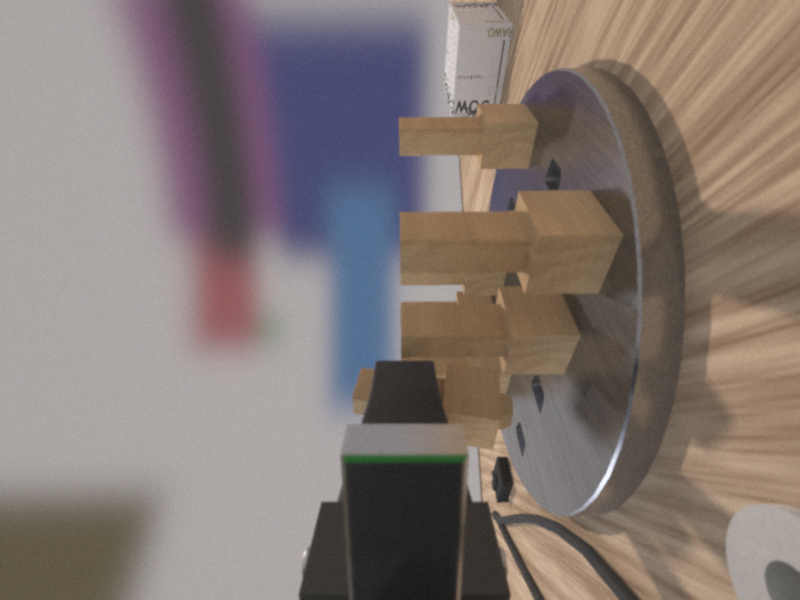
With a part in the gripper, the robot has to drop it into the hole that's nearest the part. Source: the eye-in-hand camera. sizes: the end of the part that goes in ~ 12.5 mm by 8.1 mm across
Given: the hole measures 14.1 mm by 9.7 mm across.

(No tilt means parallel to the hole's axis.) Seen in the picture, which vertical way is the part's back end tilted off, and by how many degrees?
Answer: Up, 8.1°
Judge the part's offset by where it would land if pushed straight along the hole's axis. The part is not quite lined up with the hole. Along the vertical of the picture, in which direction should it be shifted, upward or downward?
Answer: Upward
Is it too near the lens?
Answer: Yes
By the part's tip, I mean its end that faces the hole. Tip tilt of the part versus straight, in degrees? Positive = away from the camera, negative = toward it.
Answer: -5.8°
